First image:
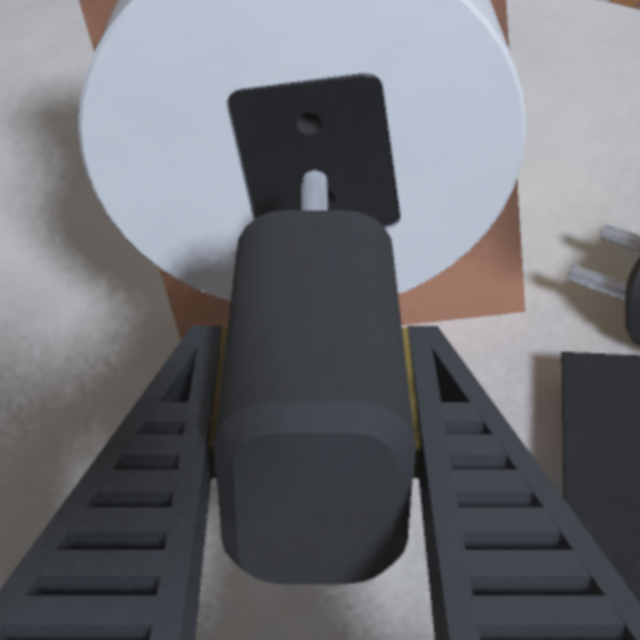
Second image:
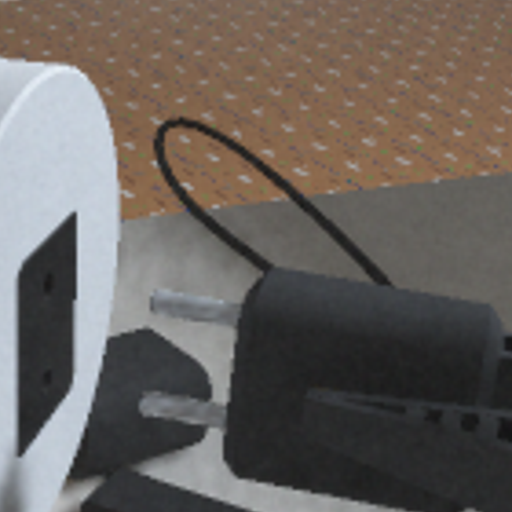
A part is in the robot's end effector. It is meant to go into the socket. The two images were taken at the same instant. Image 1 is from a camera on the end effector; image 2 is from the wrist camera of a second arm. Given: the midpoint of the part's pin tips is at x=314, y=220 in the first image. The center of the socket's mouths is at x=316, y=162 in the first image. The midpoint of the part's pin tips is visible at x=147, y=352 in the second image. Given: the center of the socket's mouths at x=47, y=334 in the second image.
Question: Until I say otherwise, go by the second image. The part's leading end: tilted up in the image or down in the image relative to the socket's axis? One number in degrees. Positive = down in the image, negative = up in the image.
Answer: 0.0

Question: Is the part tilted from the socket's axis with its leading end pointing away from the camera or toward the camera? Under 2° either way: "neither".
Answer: neither

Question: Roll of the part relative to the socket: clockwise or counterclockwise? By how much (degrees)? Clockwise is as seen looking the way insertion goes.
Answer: Clockwise, 8.7°

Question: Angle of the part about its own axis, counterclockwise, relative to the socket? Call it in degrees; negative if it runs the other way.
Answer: -8.7
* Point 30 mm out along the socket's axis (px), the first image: x=316, y=259
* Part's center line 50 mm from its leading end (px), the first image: x=314, y=444
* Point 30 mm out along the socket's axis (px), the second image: x=207, y=362
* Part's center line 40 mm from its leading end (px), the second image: x=369, y=392
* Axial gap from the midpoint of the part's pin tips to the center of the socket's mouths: 19.1 mm
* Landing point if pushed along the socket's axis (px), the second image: x=47, y=334
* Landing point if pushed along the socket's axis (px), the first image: x=315, y=161
